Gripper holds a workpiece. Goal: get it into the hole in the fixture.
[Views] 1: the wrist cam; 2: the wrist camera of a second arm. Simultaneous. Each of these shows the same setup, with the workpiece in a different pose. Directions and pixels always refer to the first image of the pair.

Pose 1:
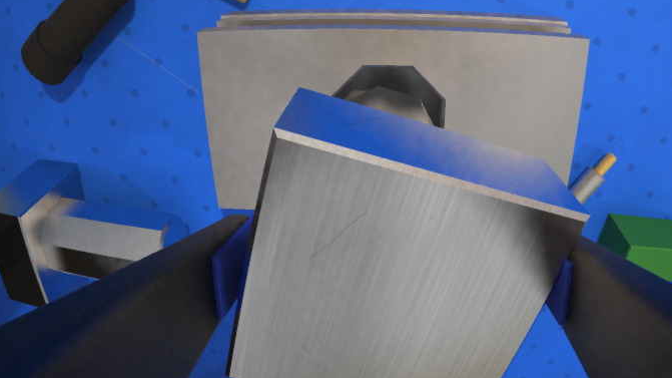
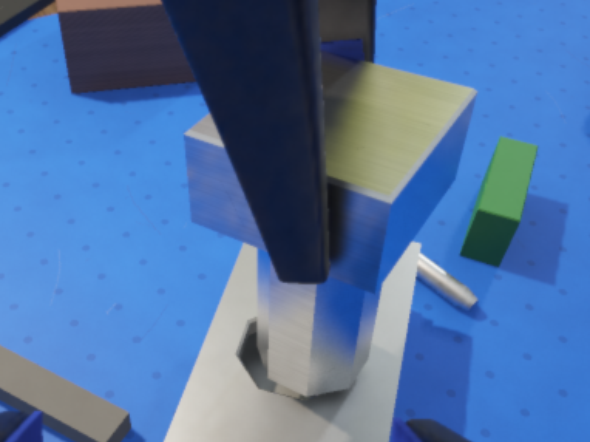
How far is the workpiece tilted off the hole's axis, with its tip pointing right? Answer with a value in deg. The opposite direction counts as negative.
-2
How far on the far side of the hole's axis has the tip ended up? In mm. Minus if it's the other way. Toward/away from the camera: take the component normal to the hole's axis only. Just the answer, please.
+6
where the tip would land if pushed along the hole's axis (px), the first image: (383,137)

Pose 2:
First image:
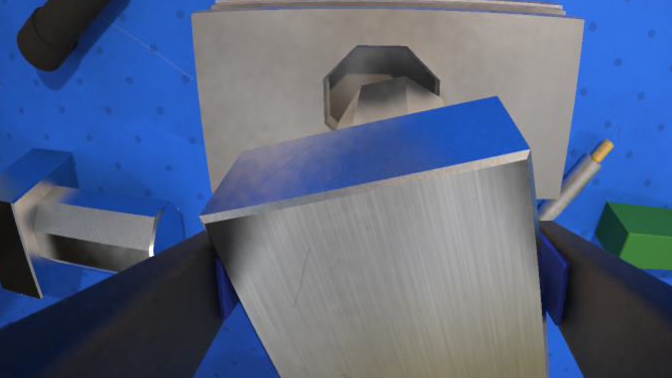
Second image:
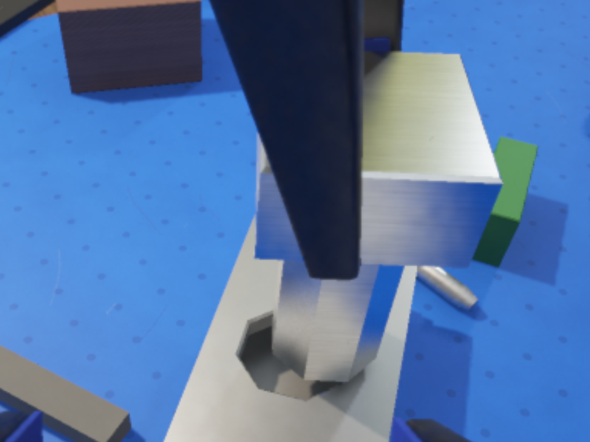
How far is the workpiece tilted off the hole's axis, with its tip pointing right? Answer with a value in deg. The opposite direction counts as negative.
0
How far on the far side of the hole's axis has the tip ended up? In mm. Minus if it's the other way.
+8
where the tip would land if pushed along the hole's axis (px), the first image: (395,126)
